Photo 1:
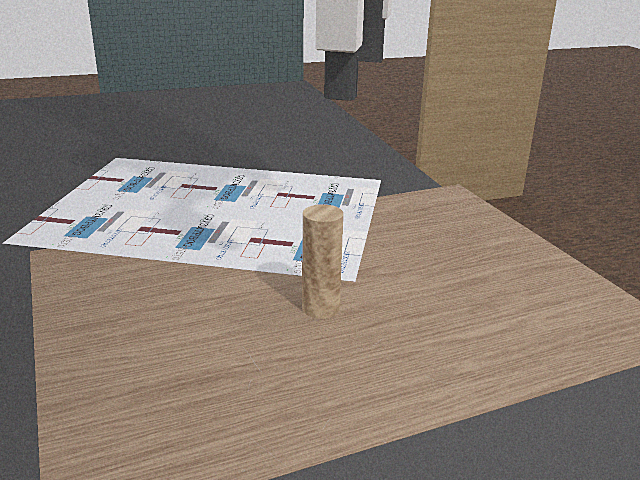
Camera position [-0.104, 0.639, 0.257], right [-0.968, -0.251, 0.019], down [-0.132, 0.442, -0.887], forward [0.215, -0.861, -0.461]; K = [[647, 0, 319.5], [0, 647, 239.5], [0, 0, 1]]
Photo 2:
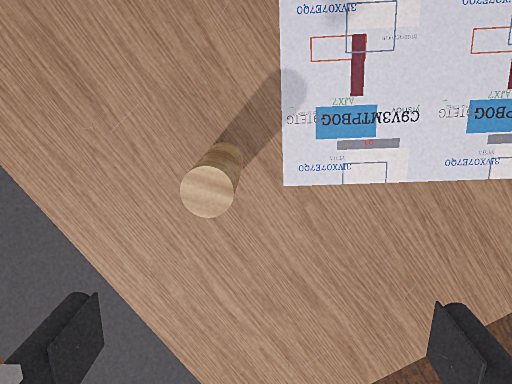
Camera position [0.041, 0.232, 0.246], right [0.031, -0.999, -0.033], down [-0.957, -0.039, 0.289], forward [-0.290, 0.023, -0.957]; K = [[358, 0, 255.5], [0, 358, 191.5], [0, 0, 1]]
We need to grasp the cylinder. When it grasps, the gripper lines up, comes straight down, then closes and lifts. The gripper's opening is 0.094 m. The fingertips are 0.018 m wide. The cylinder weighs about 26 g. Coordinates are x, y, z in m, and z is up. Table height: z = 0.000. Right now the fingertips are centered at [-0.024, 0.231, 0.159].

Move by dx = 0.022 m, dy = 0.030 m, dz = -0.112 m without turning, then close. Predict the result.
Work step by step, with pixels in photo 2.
Open fingertips: [132, 161] and [296, 163]
Their height above the table: 0.046 m
Way in: clear.
The fingers overlap it by 0.029 m from their tips.
Width at the pads: 0.026 m
Once gripped, the pads press on it head-on.
Weight: about 26 g
Center of mass: [217, 174], 0.008 m horizontally from the middle of where it's gripped
The pads can hold that.
Answer: It's held firmly, and lifts cleanly.

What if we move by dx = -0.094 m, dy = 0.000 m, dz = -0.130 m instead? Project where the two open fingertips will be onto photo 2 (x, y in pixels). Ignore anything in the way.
[195, 316] and [327, 320]

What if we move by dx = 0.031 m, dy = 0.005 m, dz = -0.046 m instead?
[132, 174] and [378, 179]

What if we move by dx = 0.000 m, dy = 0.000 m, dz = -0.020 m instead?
[127, 282] and [404, 290]

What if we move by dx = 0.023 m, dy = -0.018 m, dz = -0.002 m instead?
[161, 245] and [508, 254]

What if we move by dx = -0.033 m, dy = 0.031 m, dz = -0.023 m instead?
[55, 350] and [303, 358]

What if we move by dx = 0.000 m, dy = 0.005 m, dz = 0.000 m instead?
[83, 317] and [411, 327]

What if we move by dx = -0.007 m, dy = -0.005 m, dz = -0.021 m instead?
[143, 299] and [414, 307]
